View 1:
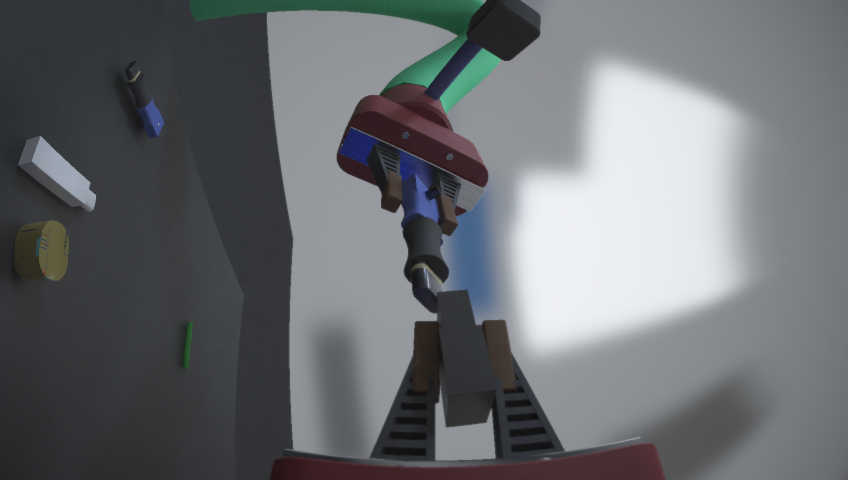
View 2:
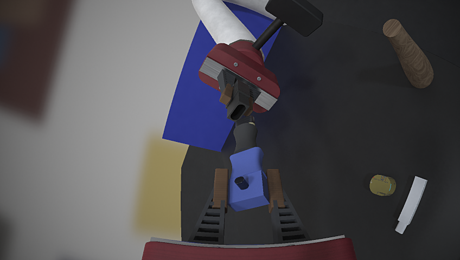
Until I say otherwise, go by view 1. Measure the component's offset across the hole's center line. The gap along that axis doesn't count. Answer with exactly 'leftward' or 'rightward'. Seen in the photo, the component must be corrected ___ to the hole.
rightward
